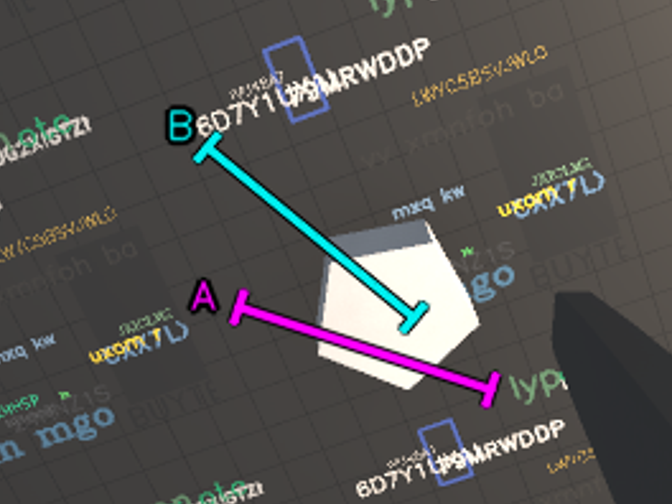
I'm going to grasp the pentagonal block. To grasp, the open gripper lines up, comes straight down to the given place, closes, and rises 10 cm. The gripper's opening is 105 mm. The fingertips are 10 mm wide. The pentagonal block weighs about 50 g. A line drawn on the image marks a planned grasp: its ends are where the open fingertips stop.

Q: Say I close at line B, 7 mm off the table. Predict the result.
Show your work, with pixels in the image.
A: Open fingertips: [207, 147] and [413, 317]
Way in: a finger hits the pentagonal block at [411, 344].
Answer: A finger hits the pentagonal block on the way in.
